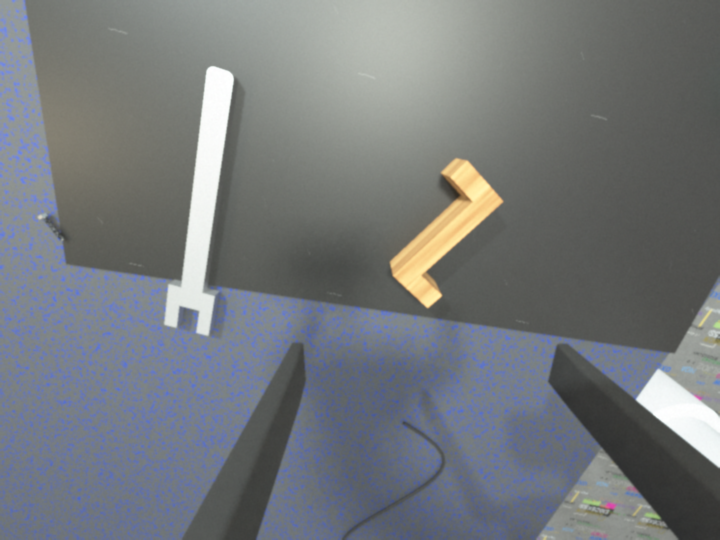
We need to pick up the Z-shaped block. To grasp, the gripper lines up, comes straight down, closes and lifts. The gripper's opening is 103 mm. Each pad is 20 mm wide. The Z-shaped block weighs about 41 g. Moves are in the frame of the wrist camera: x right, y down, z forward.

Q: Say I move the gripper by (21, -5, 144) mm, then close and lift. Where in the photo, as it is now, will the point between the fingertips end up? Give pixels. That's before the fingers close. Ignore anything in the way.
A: (418, 309)

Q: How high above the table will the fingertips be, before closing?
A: 21 mm

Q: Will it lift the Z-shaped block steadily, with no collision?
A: No.

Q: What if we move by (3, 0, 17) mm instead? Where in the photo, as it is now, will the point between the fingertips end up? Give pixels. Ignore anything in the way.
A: (426, 353)

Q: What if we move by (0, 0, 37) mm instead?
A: (414, 344)
